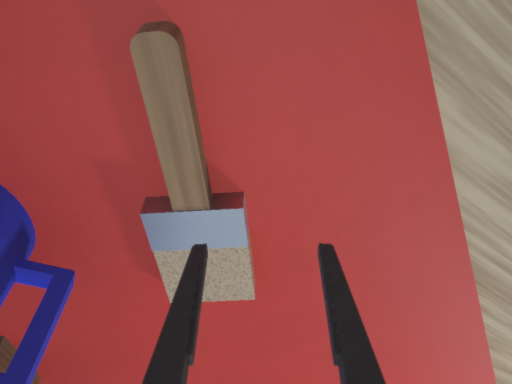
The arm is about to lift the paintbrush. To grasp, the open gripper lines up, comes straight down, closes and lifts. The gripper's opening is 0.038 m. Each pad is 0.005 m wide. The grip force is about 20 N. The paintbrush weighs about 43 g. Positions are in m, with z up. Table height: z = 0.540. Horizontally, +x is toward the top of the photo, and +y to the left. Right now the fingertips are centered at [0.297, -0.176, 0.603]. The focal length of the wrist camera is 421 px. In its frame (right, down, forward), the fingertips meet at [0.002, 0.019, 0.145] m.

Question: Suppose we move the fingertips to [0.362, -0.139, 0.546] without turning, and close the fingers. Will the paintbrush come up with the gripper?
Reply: No

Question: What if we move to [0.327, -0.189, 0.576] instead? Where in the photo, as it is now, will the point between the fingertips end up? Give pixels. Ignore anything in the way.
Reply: [301, 133]

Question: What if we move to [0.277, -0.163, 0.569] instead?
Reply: [233, 222]

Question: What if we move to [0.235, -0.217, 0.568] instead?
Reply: [344, 283]
